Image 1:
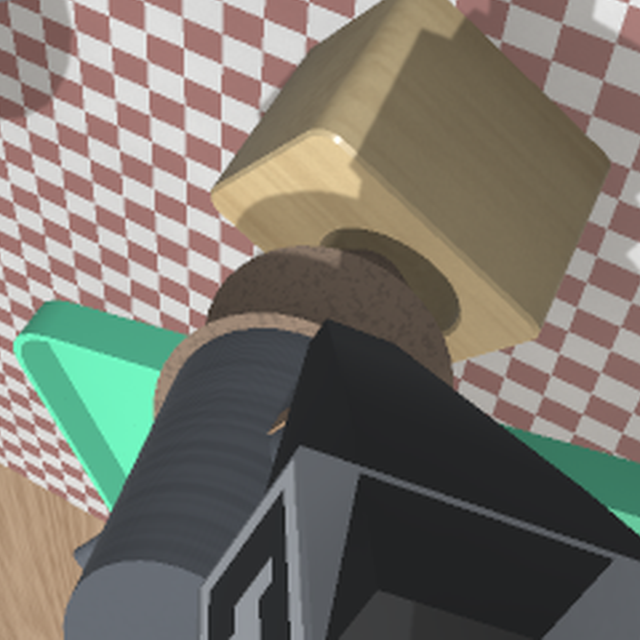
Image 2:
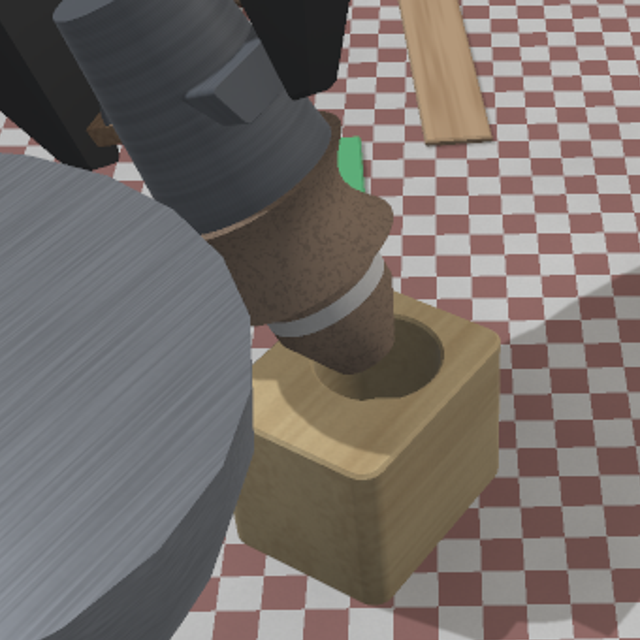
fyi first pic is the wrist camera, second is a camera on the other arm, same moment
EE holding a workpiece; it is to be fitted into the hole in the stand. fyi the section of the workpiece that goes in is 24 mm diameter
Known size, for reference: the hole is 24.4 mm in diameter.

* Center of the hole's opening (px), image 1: (385, 285)
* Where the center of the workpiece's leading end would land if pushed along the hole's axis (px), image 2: (365, 363)
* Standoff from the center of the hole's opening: 3.0 mm
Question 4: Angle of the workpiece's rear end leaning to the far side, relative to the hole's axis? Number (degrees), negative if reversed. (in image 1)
-26
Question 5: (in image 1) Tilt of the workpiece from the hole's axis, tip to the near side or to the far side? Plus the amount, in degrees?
Far side, 26°
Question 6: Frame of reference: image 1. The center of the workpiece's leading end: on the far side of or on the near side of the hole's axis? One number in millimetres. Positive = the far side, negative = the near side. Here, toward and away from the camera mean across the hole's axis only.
-1.6
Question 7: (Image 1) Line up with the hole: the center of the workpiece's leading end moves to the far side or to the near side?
Far side
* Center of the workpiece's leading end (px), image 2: (364, 351)
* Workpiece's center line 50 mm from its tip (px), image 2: (217, 127)
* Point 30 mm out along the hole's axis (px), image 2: (367, 224)
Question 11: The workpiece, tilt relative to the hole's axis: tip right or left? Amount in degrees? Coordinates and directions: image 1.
Left, 1°
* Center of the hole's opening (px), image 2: (376, 355)
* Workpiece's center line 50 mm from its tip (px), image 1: (259, 489)
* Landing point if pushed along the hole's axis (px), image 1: (373, 272)
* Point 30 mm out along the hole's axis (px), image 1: (297, 445)
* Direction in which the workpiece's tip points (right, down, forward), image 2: [0.43, 0.67, 0.61]
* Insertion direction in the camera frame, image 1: [0.46, -0.61, 0.64]
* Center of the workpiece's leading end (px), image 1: (365, 286)
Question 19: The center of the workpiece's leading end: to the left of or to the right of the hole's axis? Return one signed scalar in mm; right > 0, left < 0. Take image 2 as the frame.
-2.2
